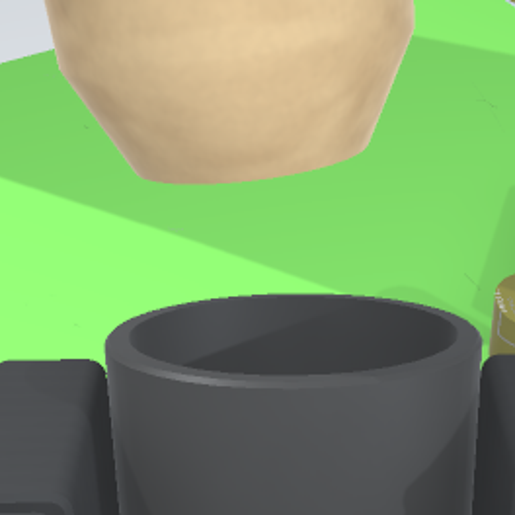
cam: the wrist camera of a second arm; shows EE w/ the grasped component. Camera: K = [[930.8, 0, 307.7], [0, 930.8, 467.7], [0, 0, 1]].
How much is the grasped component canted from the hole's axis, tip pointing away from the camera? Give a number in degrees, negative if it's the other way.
+8

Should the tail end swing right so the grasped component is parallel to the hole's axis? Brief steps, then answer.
Tip at x=251, y=154
10 mm back along its center line: x=234, y=25
If it were straight, that would be at x=247, y=24
The difference has a component of 12.5 px left
At about 12.46 px/mm, that's 12.5 / 12.46 = 1.0 mm
Its tail end leans asin(1.0 / 10) = 6° that way, so its tip points right
So: yes

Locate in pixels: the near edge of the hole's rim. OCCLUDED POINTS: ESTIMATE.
x=298, y=375

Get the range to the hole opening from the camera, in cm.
8.4 cm

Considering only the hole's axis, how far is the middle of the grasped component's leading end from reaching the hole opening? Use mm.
14.8 mm
